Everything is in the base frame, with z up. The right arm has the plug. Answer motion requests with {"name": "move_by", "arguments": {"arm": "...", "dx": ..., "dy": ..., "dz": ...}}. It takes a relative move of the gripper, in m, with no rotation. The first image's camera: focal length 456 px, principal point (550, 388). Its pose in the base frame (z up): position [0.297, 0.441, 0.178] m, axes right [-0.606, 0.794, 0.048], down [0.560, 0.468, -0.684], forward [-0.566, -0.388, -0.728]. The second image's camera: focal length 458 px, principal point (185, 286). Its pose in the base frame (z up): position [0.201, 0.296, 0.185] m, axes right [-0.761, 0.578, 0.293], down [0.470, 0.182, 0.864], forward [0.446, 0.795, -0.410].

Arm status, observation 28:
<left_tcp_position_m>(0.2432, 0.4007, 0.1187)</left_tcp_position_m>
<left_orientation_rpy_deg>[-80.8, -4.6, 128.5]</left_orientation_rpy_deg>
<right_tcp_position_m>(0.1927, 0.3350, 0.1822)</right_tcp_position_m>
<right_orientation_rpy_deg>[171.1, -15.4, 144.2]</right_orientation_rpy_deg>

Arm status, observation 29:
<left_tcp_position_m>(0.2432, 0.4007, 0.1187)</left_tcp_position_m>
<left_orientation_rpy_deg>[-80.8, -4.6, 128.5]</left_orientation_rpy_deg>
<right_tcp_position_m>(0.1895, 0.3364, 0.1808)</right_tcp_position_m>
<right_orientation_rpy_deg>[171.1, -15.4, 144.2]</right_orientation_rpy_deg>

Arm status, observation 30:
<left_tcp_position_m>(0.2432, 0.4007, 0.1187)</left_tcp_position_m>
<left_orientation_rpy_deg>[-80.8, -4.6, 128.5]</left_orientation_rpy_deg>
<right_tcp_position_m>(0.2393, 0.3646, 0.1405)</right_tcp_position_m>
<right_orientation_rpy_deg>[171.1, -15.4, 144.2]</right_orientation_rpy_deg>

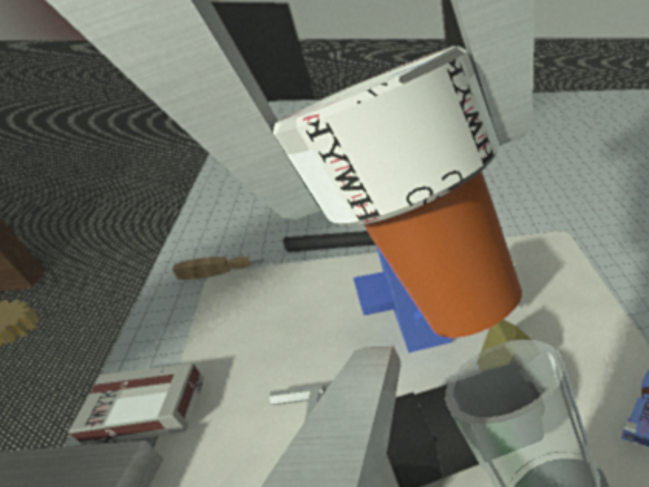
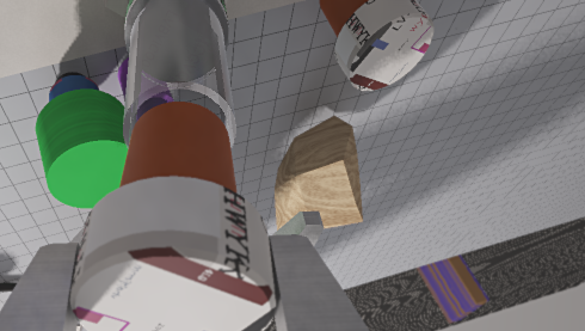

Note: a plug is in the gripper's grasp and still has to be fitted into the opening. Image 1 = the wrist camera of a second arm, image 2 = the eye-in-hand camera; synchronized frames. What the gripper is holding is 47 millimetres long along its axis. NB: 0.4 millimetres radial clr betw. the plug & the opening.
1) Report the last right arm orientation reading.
[171.1, -15.4, 144.2]
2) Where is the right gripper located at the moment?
(0.2393, 0.3646, 0.1405)
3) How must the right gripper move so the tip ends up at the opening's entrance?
{"name": "move_by", "arguments": {"arm": "right", "dx": 0.0037, "dy": 0.0114, "dz": -0.0139}}
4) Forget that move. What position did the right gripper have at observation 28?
(0.1927, 0.3350, 0.1822)
